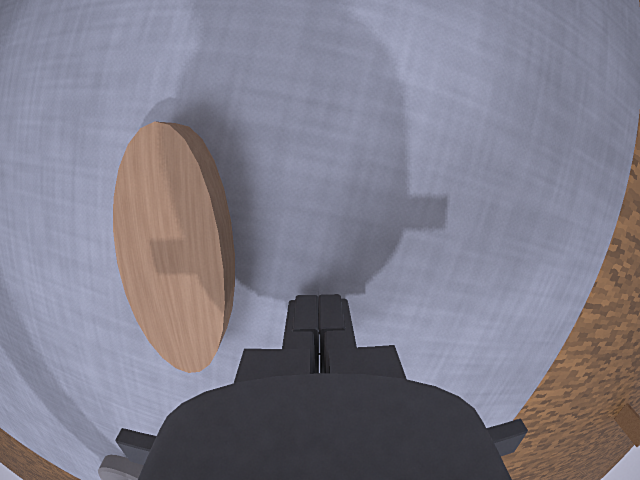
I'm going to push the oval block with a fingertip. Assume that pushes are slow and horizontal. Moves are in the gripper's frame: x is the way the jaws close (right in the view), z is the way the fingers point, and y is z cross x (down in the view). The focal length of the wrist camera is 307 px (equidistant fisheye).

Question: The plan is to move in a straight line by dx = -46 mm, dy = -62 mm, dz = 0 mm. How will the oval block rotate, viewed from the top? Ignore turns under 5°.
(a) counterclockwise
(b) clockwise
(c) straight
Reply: a
